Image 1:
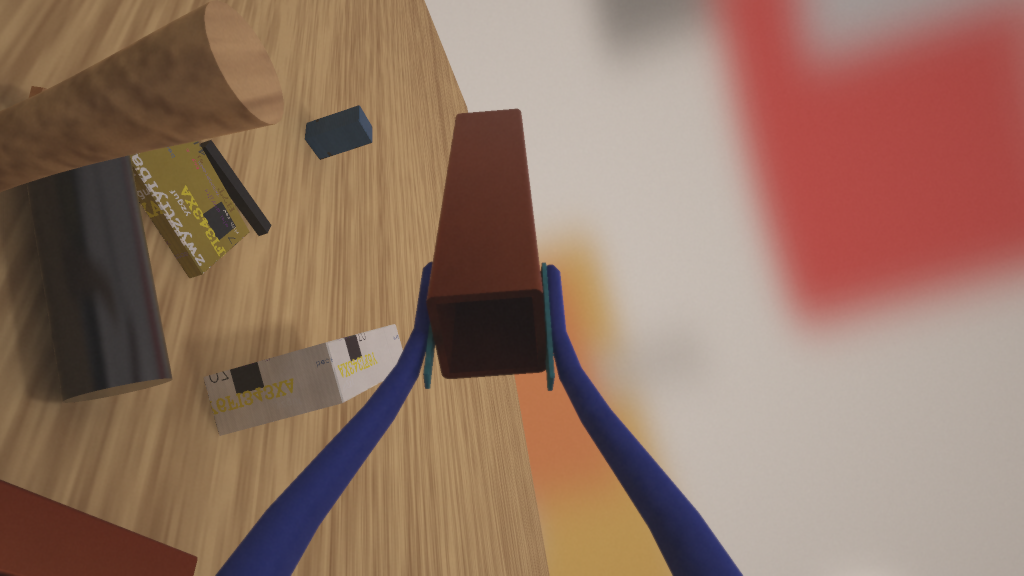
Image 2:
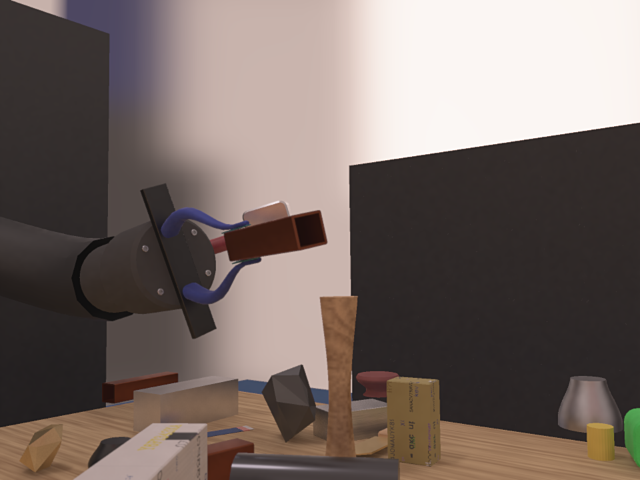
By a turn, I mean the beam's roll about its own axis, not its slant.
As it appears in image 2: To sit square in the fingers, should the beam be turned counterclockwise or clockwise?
counterclockwise
